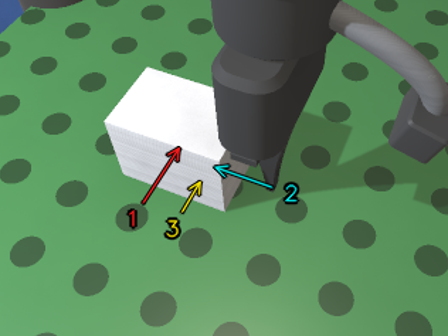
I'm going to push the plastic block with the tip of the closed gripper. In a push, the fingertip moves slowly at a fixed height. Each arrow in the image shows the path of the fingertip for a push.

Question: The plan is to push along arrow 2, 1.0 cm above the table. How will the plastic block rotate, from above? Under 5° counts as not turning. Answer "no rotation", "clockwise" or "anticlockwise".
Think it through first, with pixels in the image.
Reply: The push goes from [272, 187] to [215, 167].
In the image, it goes mostly left.
The center of mass is at [185, 139]. Projected to the push's height, it's at [189, 156].
The push's line passes through the center of mass.
Pushing left, through the center of mass, slides it with almost no turn.
Answer: no rotation
